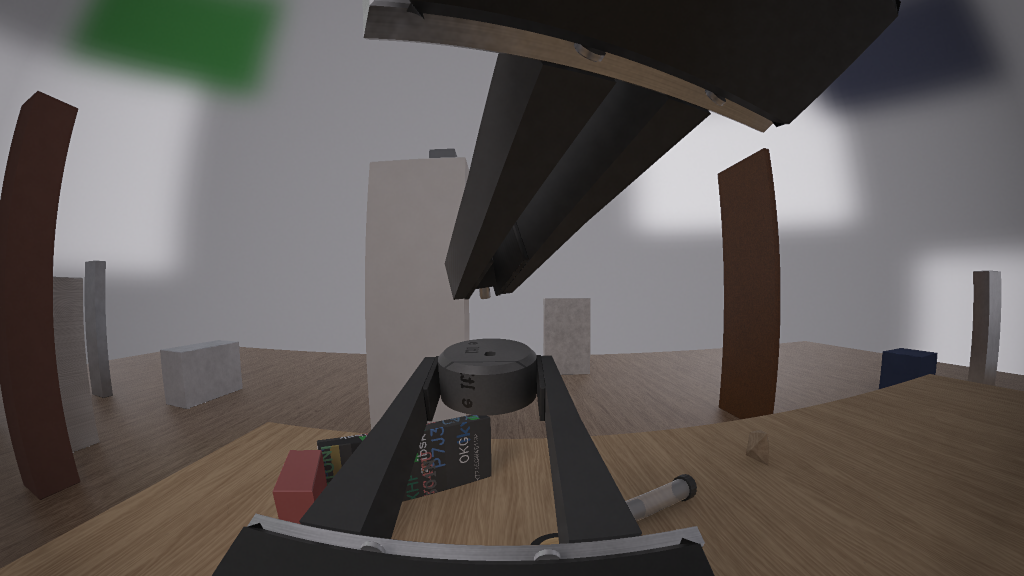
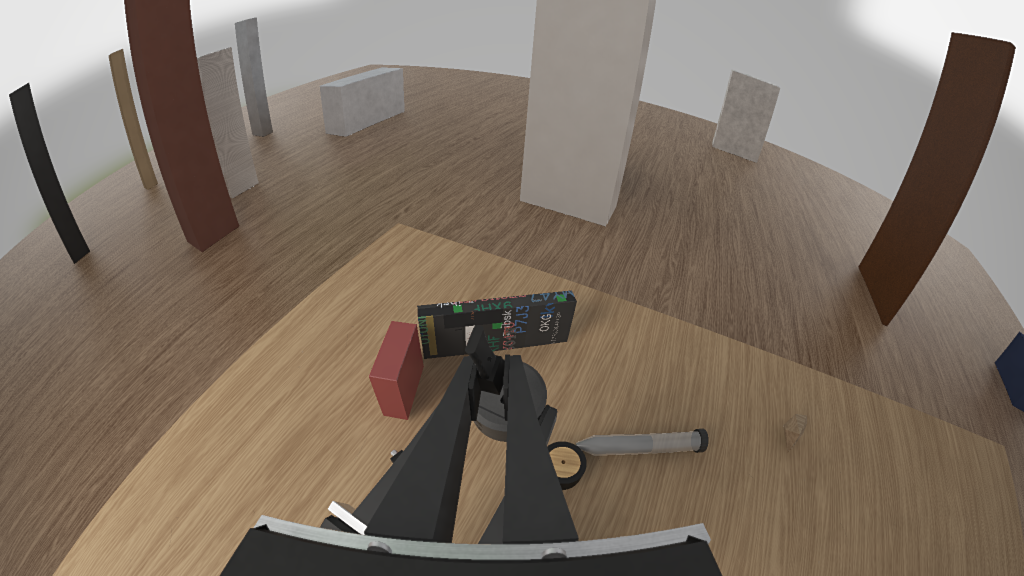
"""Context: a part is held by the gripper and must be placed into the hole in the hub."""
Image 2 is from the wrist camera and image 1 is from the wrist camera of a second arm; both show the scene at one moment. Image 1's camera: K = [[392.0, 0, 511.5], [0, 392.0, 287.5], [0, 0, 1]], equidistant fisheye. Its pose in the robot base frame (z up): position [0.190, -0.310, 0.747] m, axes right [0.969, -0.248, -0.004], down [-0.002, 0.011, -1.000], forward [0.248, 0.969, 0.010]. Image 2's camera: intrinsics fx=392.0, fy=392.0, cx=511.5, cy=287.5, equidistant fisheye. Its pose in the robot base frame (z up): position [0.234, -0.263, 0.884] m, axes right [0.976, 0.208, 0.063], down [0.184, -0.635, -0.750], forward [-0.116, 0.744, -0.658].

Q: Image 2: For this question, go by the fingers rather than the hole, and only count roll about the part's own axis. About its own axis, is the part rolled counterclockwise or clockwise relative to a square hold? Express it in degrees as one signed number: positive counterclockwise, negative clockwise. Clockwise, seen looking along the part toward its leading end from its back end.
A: -18.2

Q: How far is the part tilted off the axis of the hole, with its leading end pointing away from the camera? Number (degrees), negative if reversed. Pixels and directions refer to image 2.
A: 3.4

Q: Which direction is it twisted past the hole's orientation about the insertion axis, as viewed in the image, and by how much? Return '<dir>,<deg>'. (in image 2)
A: counterclockwise,9.2

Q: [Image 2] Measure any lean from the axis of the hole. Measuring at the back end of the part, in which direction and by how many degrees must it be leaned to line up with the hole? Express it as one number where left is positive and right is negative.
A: -8.0°

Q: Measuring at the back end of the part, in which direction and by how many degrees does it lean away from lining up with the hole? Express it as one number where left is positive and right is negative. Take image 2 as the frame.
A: +8.0°

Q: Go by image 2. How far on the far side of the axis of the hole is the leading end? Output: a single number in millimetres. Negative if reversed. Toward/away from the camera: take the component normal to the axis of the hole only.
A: -3.2

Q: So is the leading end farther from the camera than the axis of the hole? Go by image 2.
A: no
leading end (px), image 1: (485,296)
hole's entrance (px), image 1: (489,353)
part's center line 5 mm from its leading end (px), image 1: (483,283)
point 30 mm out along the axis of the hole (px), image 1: (487,277)
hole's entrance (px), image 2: (505,398)
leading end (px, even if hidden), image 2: (497,384)
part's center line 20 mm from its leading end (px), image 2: (487,364)
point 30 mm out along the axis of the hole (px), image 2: (502,369)
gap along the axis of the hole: 23.4 mm
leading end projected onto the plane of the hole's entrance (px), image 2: (500,405)
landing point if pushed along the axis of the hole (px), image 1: (487,357)

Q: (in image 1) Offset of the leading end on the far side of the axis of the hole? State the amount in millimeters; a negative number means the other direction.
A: -4.2
